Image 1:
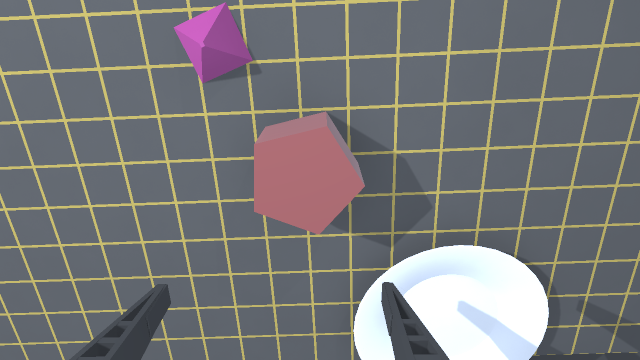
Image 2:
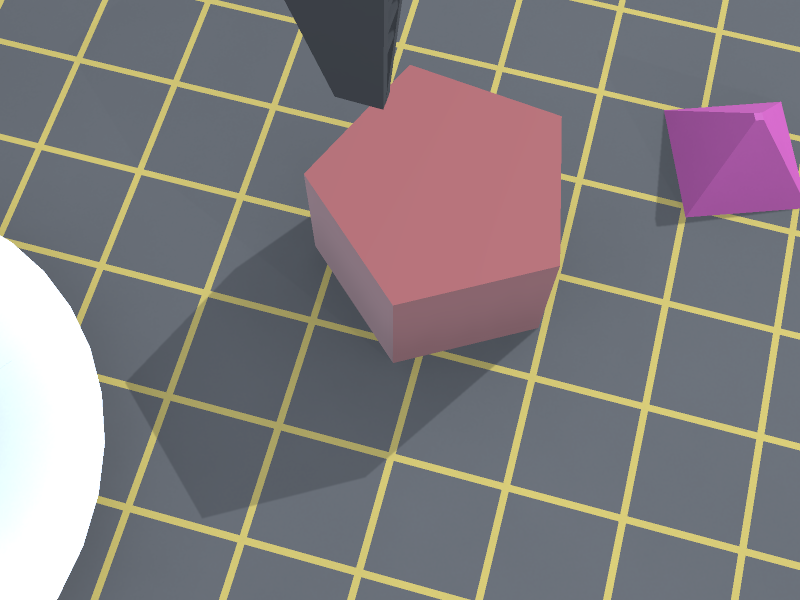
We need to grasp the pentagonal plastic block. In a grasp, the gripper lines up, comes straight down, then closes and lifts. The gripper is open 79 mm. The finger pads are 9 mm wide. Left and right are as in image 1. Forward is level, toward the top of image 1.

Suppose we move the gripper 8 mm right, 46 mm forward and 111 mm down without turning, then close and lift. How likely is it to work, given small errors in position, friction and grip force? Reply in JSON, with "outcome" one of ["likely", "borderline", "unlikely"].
{"outcome": "unlikely"}
